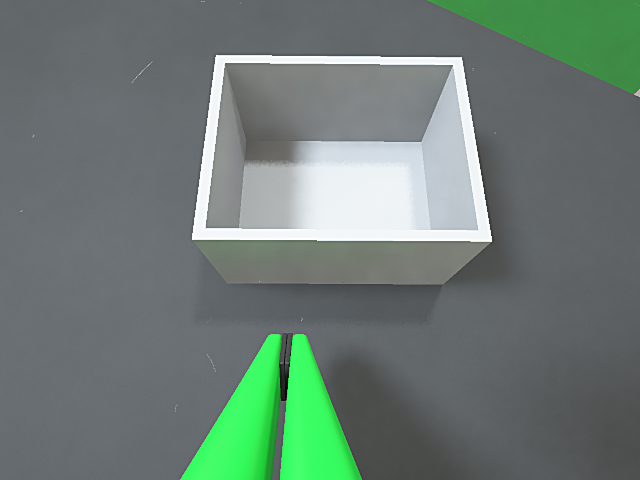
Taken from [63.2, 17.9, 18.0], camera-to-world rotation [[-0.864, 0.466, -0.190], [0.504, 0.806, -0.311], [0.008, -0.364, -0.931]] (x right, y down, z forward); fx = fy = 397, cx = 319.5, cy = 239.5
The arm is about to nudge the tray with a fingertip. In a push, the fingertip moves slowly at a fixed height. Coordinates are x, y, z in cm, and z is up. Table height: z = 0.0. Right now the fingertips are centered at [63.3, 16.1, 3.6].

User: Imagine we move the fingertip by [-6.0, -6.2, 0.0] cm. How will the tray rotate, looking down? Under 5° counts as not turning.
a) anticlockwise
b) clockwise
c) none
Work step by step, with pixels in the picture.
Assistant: The push goes from [288, 351] to [342, 149].
In the picture, it goes mostly up.
The center of mass is at [336, 183]. Projected to the push's height, it's at [337, 167].
The push's line passes through the center of mass.
Pushing up, through the center of mass, slides it with almost no turn.
Answer: c

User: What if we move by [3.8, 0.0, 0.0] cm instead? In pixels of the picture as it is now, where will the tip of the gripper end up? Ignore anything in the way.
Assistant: [187, 410]

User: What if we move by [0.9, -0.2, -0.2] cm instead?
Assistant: [262, 361]

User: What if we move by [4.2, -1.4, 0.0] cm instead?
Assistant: [161, 378]
